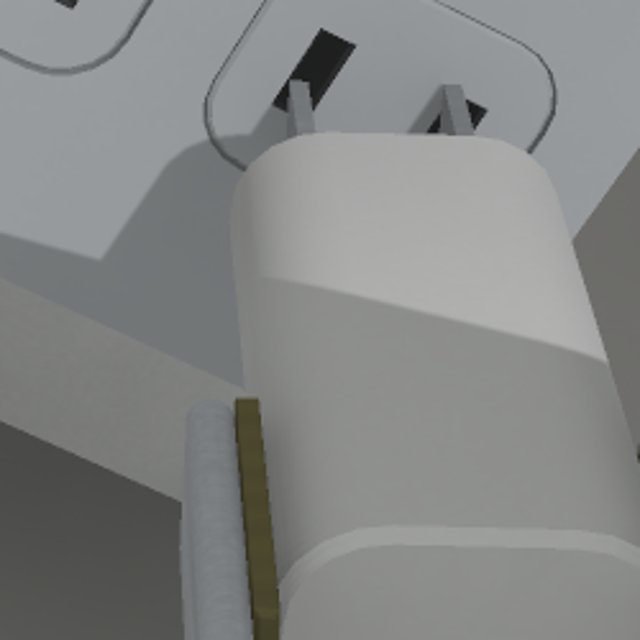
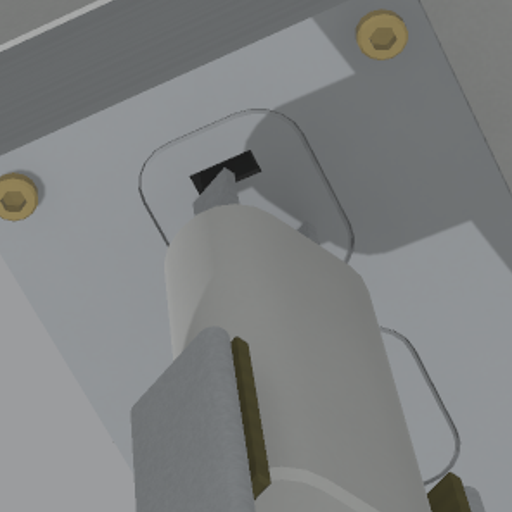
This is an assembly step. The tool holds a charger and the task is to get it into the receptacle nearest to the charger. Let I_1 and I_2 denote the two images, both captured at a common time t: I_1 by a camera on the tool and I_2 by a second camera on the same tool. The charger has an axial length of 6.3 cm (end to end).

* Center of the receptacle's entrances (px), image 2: (247,213)
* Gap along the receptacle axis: 0.1 mm
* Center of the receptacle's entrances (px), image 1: (379,107)
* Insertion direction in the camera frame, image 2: [0.02, -0.38, 0.92]
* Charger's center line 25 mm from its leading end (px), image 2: (276,329)
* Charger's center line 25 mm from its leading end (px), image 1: (406,284)
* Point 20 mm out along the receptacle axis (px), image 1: (406,240)
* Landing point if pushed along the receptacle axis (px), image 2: (253,213)
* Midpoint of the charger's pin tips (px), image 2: (253,213)
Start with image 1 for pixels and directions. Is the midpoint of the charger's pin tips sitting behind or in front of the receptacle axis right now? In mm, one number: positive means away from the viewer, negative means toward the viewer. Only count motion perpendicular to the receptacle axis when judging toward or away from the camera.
0.4
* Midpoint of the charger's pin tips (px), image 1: (372,113)
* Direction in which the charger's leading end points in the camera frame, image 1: [0.02, -0.38, 0.92]
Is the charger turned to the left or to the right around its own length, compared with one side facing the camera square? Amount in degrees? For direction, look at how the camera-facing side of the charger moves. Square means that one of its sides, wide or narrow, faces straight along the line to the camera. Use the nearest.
13.5° right
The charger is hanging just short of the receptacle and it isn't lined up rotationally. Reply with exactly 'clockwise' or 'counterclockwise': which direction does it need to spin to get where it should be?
clockwise
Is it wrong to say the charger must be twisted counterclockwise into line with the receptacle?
Yes
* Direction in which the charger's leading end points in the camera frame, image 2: [0.02, -0.38, 0.92]
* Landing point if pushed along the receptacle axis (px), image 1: (372,113)
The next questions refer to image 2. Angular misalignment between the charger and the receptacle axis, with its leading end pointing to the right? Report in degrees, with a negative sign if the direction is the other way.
0.0
